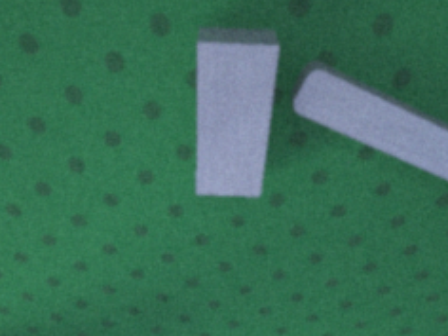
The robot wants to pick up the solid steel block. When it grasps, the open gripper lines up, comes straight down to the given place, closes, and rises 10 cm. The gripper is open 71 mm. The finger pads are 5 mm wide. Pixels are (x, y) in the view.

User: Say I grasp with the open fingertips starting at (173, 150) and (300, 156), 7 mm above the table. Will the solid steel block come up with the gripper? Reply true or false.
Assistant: true
